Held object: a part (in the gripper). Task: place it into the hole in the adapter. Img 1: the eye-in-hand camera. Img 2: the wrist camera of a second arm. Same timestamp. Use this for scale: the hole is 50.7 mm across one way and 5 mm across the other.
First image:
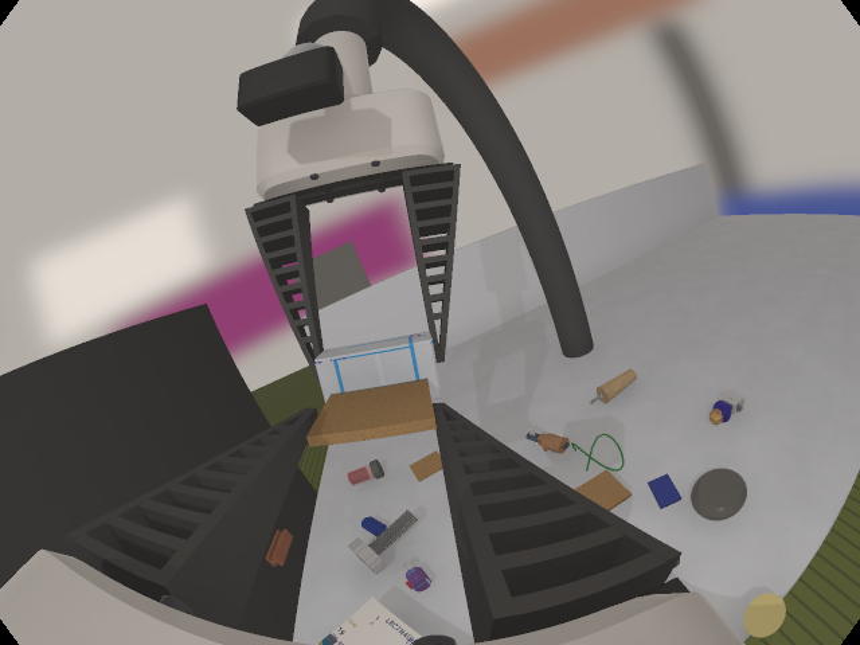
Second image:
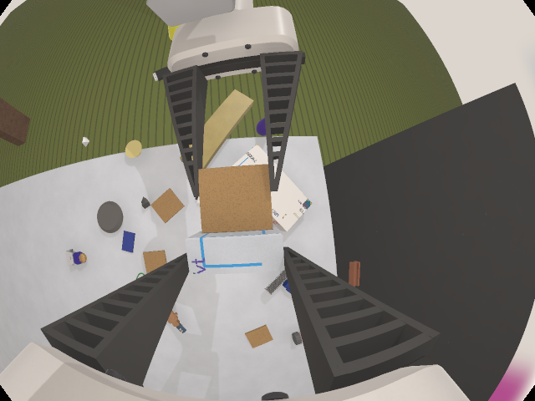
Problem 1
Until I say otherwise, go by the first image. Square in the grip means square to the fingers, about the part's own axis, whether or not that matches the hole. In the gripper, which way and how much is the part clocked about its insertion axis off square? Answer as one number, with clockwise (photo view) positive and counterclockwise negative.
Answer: -7°
